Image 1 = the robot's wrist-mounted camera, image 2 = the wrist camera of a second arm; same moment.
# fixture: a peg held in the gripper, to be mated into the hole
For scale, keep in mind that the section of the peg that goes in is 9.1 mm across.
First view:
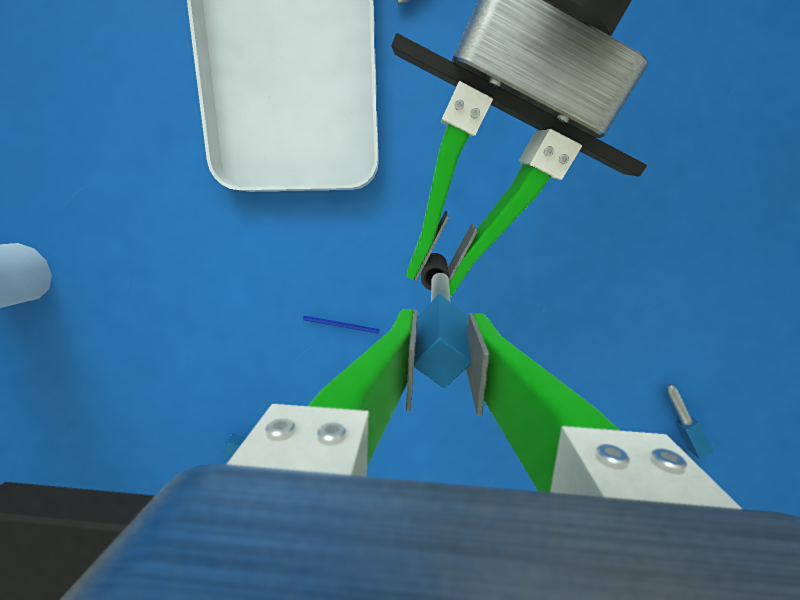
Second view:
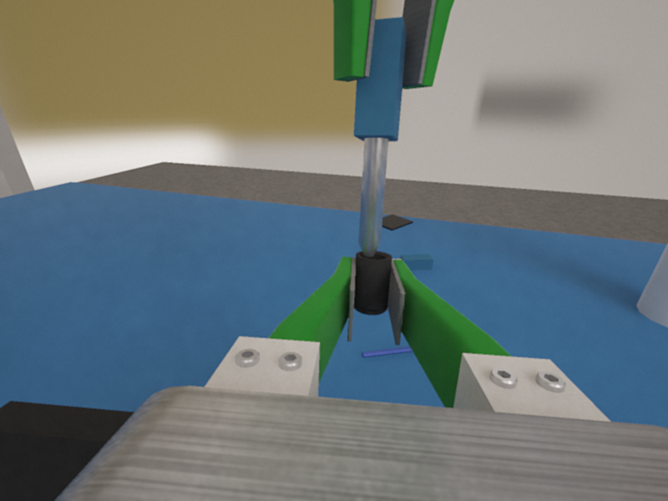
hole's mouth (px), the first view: (434, 277)
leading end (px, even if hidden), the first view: (440, 277)
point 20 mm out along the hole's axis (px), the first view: (435, 291)
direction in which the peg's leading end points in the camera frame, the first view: [0.09, -0.40, 0.91]
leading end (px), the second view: (368, 255)
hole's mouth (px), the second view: (373, 255)
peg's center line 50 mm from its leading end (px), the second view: (377, 126)
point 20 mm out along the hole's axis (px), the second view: (377, 207)
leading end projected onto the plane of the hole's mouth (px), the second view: (368, 256)
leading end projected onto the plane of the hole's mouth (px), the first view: (440, 277)

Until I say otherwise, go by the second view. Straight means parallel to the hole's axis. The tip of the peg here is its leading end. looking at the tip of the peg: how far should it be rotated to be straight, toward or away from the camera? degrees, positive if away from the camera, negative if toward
+2°

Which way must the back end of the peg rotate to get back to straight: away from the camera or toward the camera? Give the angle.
Toward the camera, 2°

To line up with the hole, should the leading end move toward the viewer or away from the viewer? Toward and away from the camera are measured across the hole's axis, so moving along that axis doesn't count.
away

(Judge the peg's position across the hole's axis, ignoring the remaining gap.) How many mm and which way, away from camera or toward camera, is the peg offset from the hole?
1.7 mm toward the camera.
